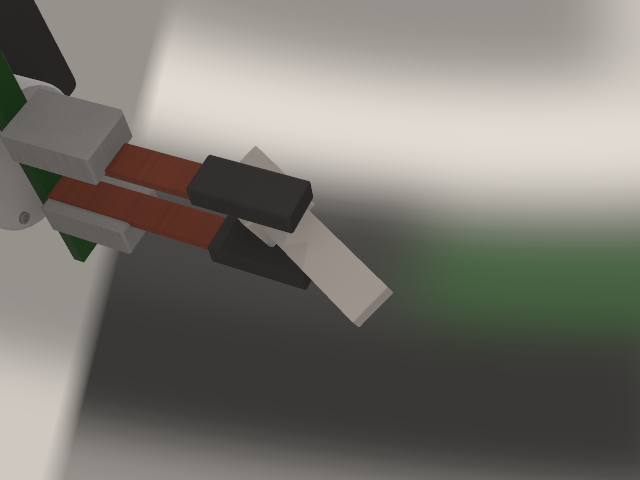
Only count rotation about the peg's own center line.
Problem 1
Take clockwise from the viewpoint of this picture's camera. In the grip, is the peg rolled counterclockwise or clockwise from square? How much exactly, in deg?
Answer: counterclockwise, 20.5 deg
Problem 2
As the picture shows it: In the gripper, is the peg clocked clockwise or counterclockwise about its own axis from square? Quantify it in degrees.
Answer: counterclockwise, 20.5 deg
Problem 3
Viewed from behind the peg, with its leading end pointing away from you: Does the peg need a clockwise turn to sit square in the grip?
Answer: no
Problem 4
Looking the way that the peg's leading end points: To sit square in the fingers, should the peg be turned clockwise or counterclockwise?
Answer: counterclockwise
